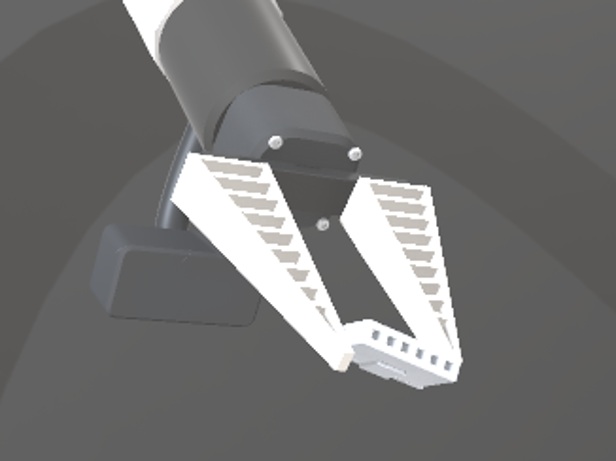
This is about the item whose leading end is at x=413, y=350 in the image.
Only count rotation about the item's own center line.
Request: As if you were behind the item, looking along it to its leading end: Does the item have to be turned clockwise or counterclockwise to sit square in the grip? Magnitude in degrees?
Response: 16.5 degrees clockwise
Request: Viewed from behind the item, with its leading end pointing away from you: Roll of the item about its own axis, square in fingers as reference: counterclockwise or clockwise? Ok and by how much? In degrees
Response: 16.5 degrees counterclockwise
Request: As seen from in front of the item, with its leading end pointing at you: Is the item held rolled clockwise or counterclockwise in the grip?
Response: clockwise
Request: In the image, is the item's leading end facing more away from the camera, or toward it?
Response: toward
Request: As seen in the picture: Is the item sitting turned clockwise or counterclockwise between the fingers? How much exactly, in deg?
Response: 16.5 degrees clockwise
